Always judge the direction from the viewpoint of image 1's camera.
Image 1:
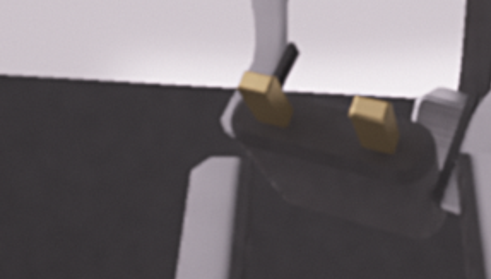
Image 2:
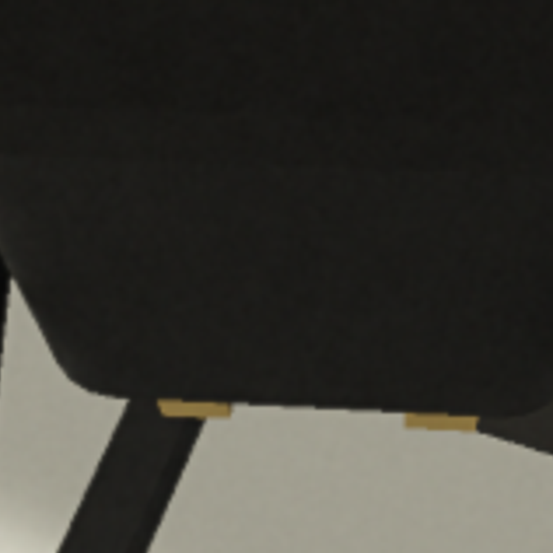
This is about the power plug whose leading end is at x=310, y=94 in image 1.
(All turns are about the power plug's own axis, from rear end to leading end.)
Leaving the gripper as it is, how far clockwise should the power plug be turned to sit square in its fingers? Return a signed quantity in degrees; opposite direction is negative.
5

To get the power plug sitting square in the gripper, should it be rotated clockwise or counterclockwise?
Clockwise

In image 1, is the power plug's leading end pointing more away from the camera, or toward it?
Toward
